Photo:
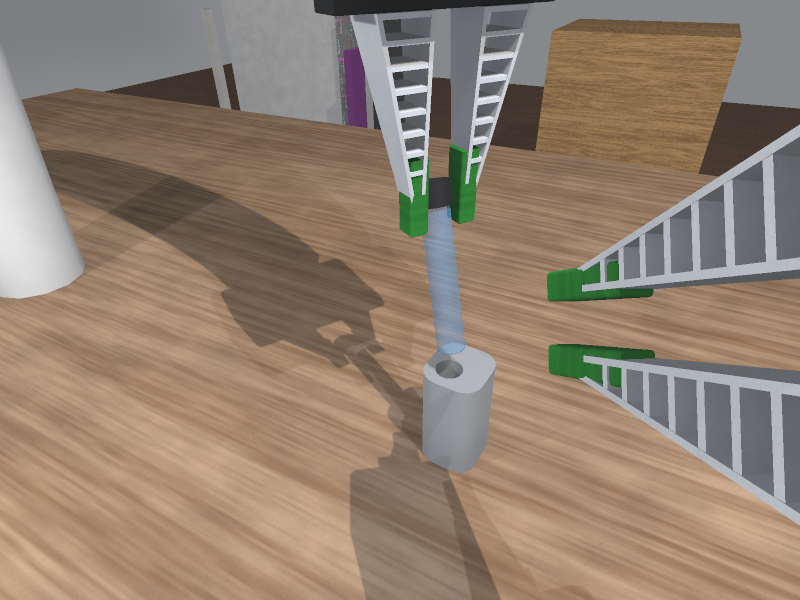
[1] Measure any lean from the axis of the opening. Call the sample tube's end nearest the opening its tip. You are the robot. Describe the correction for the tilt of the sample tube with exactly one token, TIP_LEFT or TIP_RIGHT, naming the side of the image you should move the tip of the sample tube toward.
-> TIP_LEFT
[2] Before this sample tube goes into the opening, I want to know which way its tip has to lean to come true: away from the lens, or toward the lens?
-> Away from the lens
